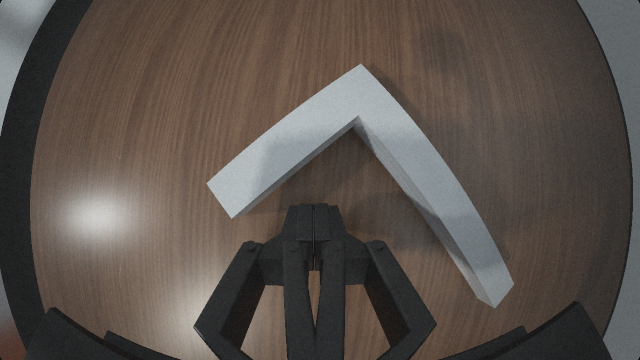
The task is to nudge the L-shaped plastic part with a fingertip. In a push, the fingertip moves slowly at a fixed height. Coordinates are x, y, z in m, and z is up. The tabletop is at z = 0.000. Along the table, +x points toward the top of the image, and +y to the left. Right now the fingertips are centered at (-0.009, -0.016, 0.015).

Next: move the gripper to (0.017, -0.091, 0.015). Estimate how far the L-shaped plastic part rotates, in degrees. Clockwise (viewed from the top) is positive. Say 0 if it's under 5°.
0
